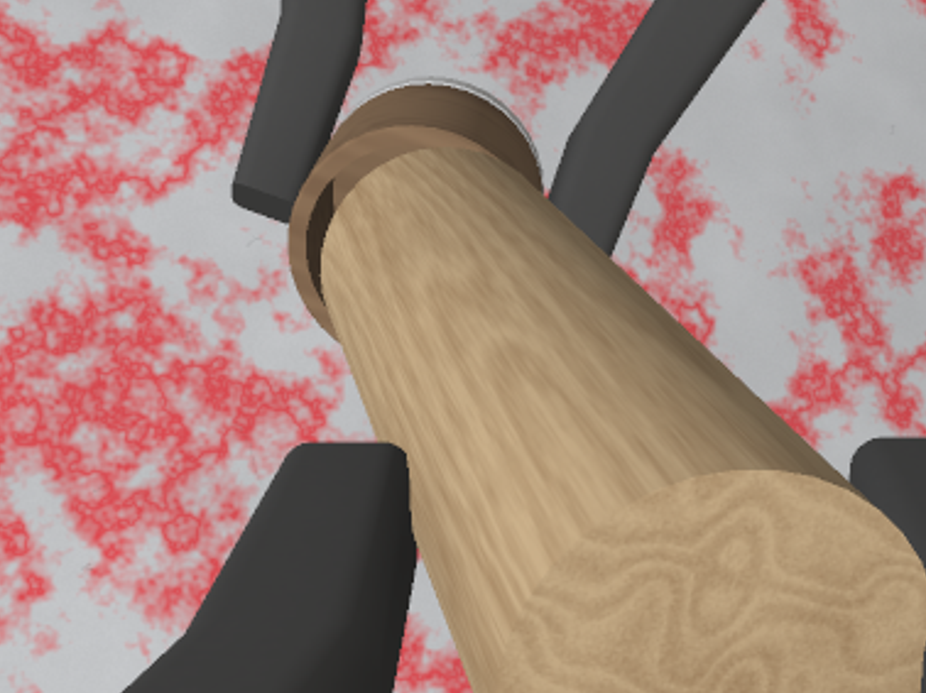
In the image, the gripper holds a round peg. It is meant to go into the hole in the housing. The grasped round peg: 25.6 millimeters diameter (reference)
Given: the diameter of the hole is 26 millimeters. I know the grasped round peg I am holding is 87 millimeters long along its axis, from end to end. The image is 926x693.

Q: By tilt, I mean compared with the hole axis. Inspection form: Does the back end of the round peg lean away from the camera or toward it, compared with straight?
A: The back end leans 6° toward the camera.
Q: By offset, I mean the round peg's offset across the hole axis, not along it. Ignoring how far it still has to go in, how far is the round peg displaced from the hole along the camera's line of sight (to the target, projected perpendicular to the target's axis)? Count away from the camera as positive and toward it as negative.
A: -6 mm
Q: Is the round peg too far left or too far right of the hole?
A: right
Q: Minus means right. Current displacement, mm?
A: -4 mm
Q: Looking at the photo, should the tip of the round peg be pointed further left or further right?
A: It should be pointed further right.
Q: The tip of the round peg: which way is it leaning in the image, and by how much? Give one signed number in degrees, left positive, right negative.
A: 13°
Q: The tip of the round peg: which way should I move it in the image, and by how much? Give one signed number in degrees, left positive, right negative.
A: -13°
